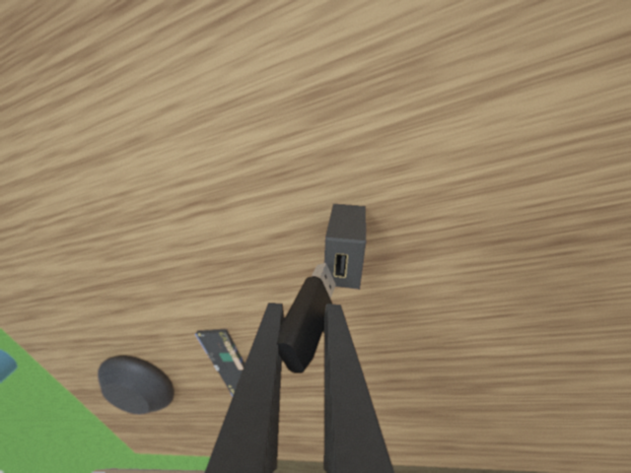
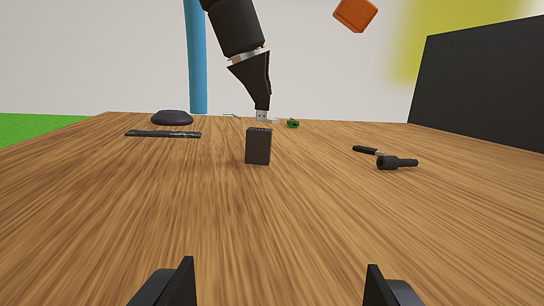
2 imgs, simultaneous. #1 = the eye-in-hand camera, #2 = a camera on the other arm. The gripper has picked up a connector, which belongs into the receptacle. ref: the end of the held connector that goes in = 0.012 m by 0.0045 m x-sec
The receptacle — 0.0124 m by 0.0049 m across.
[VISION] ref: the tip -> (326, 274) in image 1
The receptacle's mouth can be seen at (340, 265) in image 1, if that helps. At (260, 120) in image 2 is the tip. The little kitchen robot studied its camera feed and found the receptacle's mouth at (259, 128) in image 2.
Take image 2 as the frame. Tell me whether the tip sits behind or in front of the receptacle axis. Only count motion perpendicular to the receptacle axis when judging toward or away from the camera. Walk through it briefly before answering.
Image 2: tip at (260, 120), receptacle at (259, 128)
Image 1: tip at (326, 274), receptacle at (340, 265)
Let g be the gap along the axis, d the offset away from image 2's camera, and s the offset to the right in image 2
s ≈ 0.6 mm
In image 2 it looks 8.9 mm out along the axis: 0.98 g + 0.18 d = 8.9
In image 1 it looks -5.6 mm across the axis (right is positive): -0.99 d - 0.14 s = -5.6
Solving: g = 8.1 mm, d = 5.6 mm
=> behind
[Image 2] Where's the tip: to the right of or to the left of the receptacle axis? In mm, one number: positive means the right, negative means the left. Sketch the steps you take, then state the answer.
Tip at (260, 120), receptacle at (259, 128)
Gap along the axis ≈ 8.0 mm
Pushed straight in, it lands at (260, 127)
Its miss has a component of 0.6 px to the right
Scale that way ≈ 0.88 px/mm
Offset = 0.6 / 0.88 = 0.7 mm
=> 0.7
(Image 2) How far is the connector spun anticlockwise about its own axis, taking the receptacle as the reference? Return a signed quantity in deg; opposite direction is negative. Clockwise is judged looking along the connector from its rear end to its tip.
25
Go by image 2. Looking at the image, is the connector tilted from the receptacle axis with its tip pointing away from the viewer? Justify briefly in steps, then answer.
If it were straight, the connector would be seen about 81° from end-on
It's seen about 90° from end-on
Its rear end leans 90 - 81 = 9° away from the viewer, so its tip points toward the viewer
=> no
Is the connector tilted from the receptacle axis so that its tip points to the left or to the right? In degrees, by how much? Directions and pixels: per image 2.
left, 2 degrees
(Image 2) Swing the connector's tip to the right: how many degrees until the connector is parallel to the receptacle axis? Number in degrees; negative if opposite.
2
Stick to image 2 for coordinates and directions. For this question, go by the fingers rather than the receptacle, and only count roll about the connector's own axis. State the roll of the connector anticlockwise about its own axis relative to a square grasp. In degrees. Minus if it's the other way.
26
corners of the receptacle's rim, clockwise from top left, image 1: (336, 253), (347, 255), (345, 276), (334, 275)
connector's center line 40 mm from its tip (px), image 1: (295, 346)
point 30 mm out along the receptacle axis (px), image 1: (335, 312)
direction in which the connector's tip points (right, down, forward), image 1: [0.31, -0.46, 0.83]
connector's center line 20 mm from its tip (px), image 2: (262, 103)
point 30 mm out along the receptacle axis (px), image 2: (261, 101)
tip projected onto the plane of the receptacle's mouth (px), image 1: (328, 264)
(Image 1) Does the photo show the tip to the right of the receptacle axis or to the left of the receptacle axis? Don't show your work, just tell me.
left
